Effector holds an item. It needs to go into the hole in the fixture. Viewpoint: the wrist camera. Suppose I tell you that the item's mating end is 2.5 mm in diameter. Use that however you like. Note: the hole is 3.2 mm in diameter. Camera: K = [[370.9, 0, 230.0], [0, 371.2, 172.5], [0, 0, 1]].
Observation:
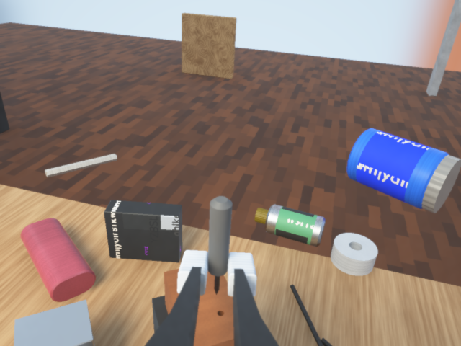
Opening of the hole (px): (220,313)
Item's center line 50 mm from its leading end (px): (221,205)
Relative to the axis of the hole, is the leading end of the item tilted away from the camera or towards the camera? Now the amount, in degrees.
0 degrees
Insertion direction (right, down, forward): [-0.05, 0.87, 0.48]
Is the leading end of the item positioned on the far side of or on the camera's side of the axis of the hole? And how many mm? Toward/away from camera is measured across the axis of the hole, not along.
Camera's side, 0.9 mm
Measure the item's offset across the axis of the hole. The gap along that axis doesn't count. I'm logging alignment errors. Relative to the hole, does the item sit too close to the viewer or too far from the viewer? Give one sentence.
It sits too close to the viewer.
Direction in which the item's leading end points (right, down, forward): [-0.06, 0.87, 0.49]
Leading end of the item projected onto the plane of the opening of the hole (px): (215,314)
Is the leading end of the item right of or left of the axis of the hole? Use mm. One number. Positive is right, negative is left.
-2.5
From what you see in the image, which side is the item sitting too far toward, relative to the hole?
The left
